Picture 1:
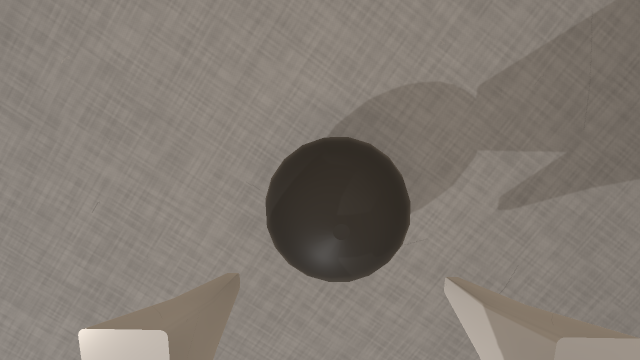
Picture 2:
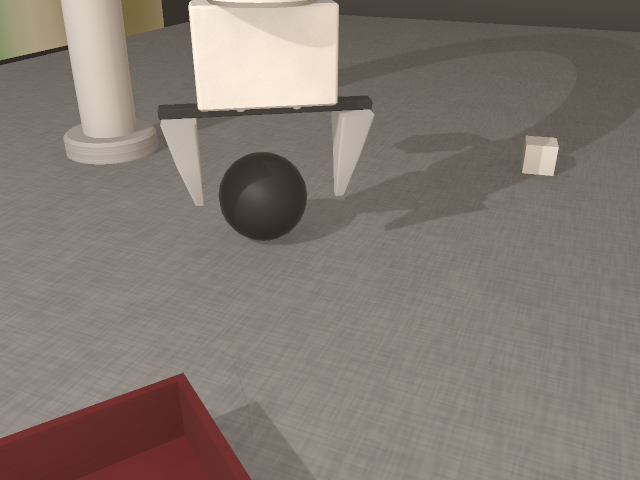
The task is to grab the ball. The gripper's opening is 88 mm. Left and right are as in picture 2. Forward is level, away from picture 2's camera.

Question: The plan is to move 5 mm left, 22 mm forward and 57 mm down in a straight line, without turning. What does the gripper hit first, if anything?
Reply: The ball
